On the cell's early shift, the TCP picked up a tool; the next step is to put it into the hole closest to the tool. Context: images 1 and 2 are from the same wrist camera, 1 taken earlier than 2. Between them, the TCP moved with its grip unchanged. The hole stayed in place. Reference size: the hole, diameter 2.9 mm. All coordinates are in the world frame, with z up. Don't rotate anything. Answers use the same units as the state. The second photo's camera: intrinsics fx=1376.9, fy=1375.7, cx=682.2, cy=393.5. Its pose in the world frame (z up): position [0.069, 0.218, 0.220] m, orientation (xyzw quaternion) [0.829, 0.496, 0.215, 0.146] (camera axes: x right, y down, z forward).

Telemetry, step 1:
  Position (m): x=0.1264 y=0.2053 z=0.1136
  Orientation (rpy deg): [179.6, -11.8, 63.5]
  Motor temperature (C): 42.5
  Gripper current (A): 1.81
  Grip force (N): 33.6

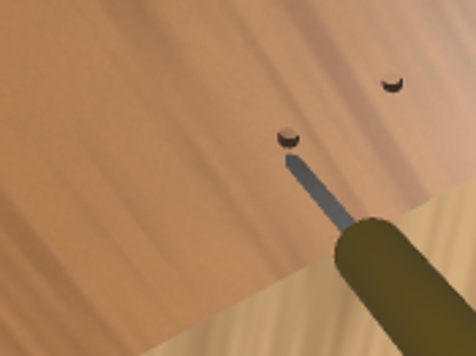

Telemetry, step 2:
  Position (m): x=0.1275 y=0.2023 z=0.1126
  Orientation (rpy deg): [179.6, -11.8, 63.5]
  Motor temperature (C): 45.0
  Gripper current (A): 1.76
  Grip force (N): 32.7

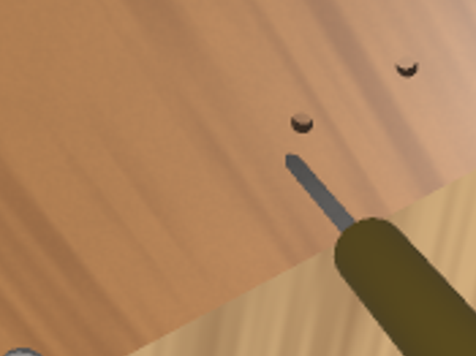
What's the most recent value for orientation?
[179.6, -11.8, 63.5]
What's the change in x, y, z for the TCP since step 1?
x=0.0011 y=-0.0030 z=-0.0010
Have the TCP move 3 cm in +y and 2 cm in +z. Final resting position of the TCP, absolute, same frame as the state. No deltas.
x=0.1275 y=0.2323 z=0.1326
